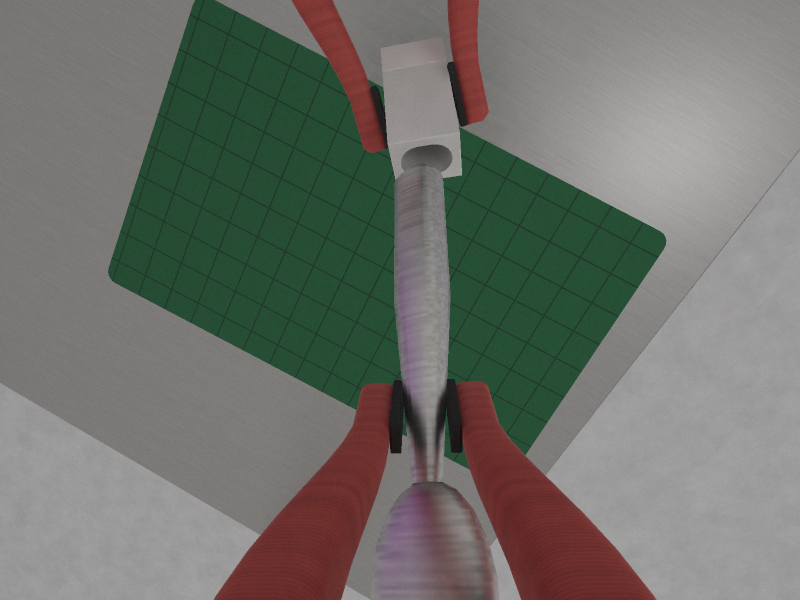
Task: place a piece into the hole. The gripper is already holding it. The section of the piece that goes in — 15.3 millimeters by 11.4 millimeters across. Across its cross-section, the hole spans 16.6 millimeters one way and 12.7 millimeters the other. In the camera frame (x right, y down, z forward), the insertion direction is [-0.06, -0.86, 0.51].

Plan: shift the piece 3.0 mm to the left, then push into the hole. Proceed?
Not yet. That move goes the wrong way. Tilt the piece's tail end 4° to the right, pivoting on its leading end. Twist it 21° clockwise, as seen from its tail end. Move the piece 3.0 mm to the right. Then push it straight in.
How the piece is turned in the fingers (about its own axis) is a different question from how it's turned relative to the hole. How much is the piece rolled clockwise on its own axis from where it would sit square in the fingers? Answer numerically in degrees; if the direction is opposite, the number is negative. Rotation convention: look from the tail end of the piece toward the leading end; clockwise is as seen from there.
-27
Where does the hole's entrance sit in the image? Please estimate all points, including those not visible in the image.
(426, 161)
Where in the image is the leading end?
(418, 173)
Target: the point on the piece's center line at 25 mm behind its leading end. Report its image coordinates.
(420, 236)
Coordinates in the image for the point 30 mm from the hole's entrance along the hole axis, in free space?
(436, 235)
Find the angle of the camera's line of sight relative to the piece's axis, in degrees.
44
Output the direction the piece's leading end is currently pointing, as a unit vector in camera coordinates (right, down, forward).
[0.00, -0.86, 0.51]
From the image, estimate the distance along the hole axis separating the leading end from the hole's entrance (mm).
5.1
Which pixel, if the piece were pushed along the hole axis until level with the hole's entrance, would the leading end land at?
(417, 161)
